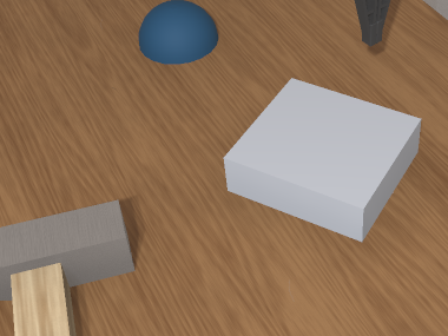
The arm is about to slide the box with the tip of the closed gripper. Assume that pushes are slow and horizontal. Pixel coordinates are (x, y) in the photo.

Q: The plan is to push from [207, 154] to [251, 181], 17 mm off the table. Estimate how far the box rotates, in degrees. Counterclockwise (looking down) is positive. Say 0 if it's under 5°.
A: 17
